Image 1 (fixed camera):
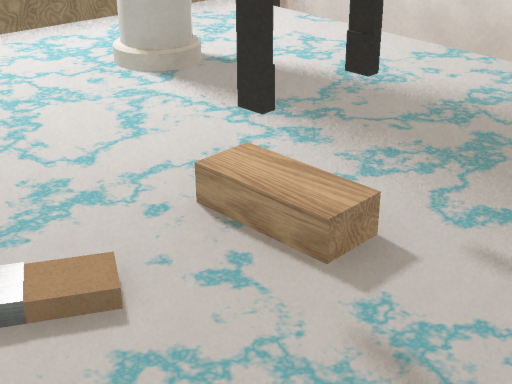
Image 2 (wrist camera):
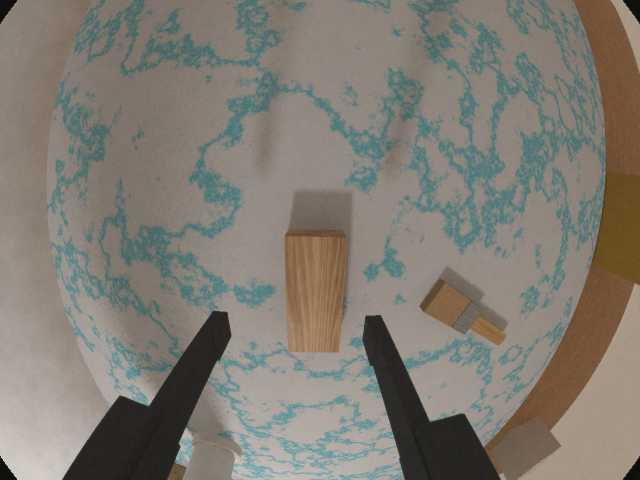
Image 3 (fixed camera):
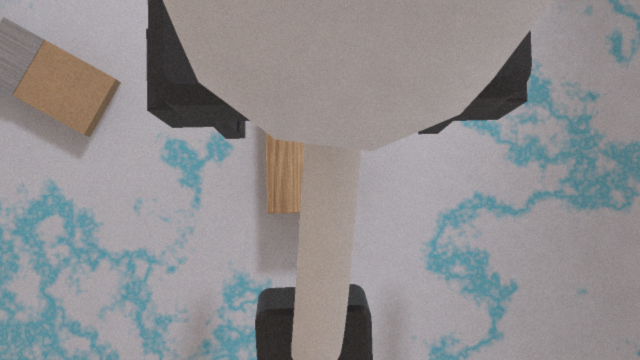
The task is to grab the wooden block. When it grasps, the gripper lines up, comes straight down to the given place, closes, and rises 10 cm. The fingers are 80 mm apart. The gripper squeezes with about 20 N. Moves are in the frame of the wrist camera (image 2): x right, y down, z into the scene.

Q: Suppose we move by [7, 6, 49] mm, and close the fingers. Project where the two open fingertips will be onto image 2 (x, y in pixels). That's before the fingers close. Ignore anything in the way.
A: [259, 311] and [360, 312]

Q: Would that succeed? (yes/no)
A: no

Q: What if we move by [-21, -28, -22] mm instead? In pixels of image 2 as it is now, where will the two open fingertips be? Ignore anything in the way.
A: [177, 282] and [331, 290]

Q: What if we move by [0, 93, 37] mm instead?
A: [257, 406] and [349, 408]

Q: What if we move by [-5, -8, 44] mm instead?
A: [243, 294] and [347, 297]

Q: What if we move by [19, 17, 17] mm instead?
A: [266, 340] and [385, 340]
